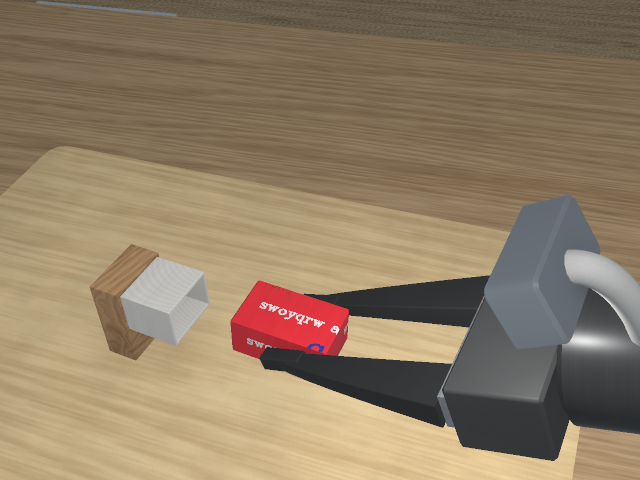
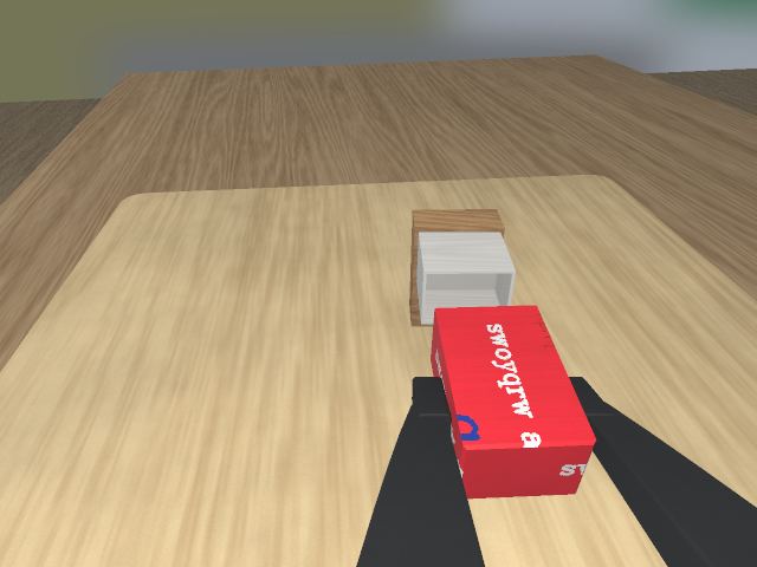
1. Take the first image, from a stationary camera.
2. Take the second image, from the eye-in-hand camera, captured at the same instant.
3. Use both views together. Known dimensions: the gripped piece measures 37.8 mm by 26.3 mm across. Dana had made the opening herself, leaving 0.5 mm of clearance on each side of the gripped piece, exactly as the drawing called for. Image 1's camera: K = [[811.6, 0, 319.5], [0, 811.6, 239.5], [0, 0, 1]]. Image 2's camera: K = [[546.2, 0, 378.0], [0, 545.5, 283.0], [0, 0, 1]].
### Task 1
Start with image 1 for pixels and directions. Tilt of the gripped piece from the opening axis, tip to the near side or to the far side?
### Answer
Near side
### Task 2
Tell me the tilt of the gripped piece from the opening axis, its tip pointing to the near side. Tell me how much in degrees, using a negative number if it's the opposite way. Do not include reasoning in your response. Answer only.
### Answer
+5
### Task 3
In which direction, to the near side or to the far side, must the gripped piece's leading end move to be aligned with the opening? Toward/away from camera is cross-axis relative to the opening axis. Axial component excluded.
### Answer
Far side
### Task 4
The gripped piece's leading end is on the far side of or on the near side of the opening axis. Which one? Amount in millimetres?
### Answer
Near side, 12.8 mm
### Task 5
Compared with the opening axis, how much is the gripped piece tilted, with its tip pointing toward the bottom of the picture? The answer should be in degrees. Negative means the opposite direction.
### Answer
0
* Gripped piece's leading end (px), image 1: [244, 314]
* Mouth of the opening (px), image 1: [190, 308]
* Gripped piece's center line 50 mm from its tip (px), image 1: [318, 339]
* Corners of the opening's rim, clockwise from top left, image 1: [203, 274], [208, 303], [177, 343], [170, 314]
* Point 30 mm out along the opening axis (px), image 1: [229, 322]
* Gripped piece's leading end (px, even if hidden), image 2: [481, 331]
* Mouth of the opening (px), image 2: [466, 298]
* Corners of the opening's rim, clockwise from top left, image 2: [426, 273], [512, 273], [504, 321], [424, 321]
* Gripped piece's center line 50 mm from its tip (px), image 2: [513, 439]
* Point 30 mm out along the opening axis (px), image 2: [476, 339]
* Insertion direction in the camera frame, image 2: [0.00, -0.55, 0.84]
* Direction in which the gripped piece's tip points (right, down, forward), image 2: [-0.05, -0.60, 0.80]
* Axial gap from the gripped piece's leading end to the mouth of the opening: 43.8 mm
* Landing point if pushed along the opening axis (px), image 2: [466, 271]
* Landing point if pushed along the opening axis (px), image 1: [185, 294]
